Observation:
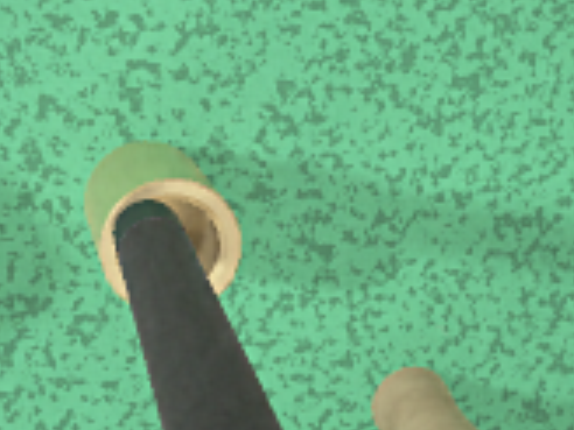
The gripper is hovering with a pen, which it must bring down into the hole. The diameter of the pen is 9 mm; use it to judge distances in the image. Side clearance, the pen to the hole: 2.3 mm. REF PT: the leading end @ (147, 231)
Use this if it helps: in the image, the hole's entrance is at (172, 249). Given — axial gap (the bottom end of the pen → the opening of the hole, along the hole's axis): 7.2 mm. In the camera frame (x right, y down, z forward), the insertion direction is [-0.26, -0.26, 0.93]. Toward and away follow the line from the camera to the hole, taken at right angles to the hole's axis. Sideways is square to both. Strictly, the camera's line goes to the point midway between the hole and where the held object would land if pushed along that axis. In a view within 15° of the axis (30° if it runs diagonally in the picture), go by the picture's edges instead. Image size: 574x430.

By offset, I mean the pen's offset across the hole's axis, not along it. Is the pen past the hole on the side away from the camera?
No
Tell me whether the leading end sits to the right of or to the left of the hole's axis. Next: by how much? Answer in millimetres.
1.9 mm left
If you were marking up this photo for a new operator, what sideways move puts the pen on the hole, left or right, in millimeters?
Right, 1.9 mm
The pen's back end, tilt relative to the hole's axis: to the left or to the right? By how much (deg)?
1° left
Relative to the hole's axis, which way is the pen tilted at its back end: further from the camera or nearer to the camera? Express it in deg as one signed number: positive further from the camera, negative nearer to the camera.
-1
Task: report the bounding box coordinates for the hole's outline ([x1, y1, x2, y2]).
[122, 200, 221, 296]
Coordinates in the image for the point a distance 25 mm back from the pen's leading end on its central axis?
(166, 283)
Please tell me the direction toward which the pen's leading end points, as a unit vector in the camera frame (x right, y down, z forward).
[-0.23, -0.26, 0.94]
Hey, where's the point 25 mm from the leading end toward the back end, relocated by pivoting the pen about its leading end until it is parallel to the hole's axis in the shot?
(173, 284)
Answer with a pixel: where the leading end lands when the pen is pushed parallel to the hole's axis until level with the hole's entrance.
(140, 218)
